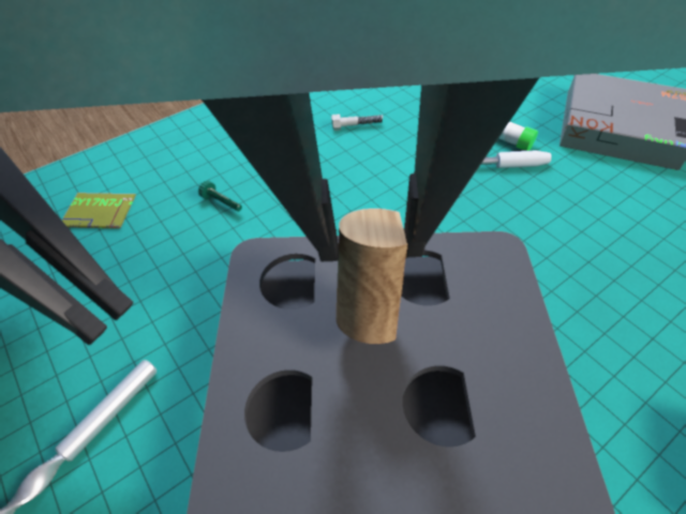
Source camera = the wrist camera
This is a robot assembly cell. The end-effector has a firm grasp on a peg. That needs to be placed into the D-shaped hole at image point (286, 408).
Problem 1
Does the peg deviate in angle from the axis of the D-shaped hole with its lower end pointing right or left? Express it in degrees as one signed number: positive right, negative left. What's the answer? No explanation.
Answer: -5
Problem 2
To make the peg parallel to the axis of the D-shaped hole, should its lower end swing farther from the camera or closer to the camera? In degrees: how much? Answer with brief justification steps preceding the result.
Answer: If it were straight, the peg would be seen about 31° from end-on
It's seen about 51° from end-on
Its upper end leans 51 - 31 = 20° farther from the camera, so its lower end points closer to the camera
=> Farther, 20°
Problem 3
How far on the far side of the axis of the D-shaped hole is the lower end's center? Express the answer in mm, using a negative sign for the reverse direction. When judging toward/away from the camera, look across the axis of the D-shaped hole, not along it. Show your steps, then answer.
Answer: Lower end at [371, 319], D-shaped hole at [286, 408]
Gap along the axis ≈ 12.0 mm
Pushed straight in, it lands at [371, 336]
Its miss has a component of 61.7 px farther from the camera
Scale that way ≈ 2.66 px/mm
Offset = 61.7 / 2.66 = 23.2 mm
=> 23.2
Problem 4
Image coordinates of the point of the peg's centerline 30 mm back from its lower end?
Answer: [378, 244]
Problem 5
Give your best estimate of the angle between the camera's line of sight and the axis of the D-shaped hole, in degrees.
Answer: 23°
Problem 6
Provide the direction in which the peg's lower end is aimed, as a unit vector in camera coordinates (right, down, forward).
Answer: [-0.04, 0.86, 0.51]
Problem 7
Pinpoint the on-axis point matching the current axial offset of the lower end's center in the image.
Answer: [281, 393]
